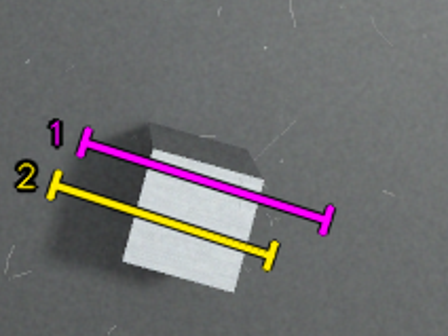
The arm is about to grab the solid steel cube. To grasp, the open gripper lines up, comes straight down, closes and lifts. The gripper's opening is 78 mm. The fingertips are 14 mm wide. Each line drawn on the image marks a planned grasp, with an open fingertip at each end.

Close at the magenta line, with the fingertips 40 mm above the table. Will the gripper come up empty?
Yes.
